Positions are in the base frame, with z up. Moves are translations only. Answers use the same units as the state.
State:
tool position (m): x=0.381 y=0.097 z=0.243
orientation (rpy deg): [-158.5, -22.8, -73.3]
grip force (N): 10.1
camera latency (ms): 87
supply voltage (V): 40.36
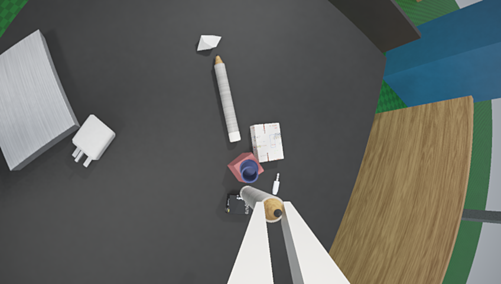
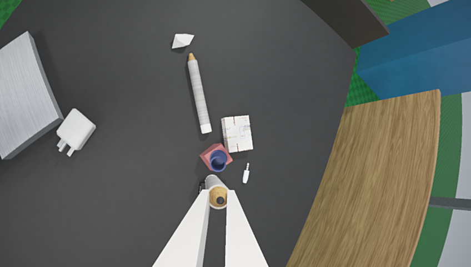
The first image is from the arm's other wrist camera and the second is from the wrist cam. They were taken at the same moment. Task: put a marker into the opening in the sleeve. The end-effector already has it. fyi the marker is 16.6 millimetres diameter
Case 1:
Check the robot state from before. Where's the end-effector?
x=0.381 y=0.097 z=0.243

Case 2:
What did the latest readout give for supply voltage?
40.36 V
